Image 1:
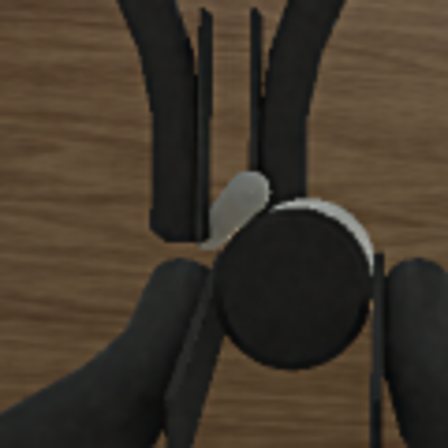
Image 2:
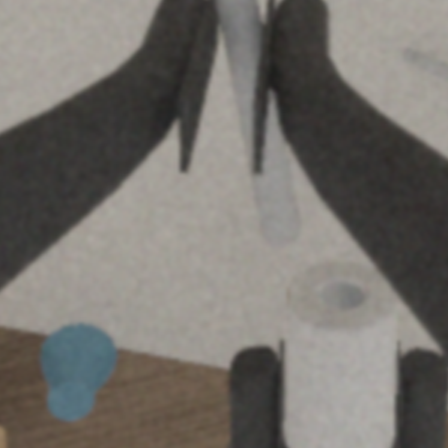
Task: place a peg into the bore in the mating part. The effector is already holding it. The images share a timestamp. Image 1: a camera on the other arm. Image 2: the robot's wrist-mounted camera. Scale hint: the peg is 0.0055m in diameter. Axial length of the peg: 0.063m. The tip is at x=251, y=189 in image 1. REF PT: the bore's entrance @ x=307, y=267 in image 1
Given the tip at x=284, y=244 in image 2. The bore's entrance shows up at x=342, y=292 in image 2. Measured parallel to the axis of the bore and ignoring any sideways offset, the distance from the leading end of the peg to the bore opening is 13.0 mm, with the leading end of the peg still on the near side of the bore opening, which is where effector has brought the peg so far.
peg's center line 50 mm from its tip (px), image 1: x=216, y=226
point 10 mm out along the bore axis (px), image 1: x=312, y=260
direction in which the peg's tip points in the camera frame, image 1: [0.21, -0.26, -0.94]
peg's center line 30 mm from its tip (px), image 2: x=241, y=23
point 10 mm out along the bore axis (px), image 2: x=343, y=228
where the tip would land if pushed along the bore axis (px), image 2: x=283, y=332
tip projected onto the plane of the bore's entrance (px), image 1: x=240, y=192
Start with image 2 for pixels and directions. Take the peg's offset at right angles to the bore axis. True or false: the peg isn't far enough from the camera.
True
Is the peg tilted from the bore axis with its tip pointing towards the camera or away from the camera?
towards
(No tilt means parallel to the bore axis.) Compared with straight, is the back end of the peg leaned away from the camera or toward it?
Away from the camera
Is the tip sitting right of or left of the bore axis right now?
left
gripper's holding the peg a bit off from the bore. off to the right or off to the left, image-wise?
to the left
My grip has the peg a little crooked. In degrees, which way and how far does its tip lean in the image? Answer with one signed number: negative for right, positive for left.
-12°
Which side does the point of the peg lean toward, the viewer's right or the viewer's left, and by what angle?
The viewer's right, 12°
